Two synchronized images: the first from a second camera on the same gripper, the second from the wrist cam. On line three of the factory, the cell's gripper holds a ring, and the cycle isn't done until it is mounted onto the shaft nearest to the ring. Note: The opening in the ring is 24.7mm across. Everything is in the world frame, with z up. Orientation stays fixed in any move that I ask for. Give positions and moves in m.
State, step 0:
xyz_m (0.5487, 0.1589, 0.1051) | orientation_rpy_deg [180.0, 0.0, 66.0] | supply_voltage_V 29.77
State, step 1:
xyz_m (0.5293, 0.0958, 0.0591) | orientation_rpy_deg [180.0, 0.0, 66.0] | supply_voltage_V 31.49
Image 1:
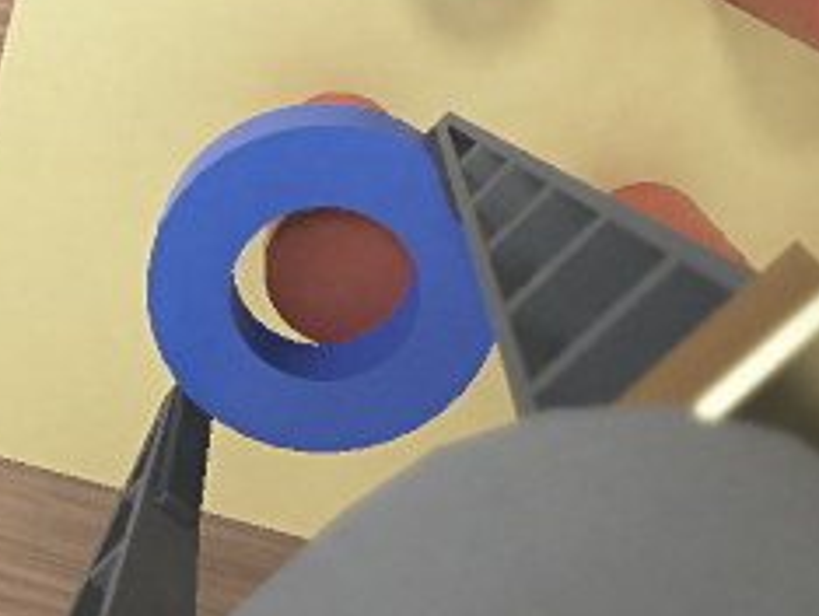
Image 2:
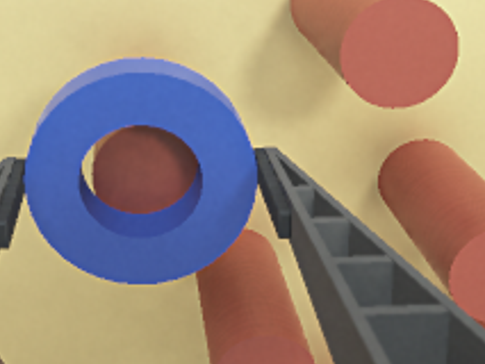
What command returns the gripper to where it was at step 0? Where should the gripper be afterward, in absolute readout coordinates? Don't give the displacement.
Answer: (0.5487, 0.1589, 0.1051)
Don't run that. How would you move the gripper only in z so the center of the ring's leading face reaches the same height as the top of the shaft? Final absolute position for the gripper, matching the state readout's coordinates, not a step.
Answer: (0.5293, 0.0958, 0.0586)
